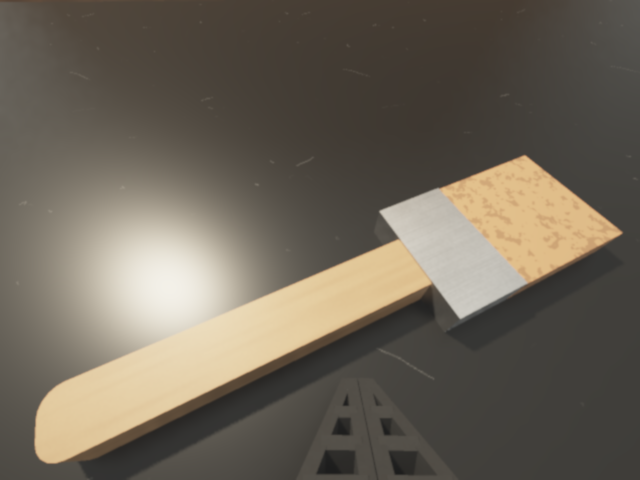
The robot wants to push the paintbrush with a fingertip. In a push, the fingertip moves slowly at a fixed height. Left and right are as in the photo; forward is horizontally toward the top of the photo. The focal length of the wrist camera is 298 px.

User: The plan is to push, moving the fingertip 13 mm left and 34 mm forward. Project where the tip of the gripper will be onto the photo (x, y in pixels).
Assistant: [312, 278]

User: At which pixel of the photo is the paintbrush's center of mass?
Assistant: [406, 270]

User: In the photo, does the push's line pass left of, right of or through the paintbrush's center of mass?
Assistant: Left of it

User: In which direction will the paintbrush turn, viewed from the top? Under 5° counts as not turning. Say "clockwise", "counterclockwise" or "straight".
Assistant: clockwise

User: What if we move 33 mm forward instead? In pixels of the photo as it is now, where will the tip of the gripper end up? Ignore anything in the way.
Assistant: [349, 279]

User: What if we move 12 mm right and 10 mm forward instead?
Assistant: [395, 352]
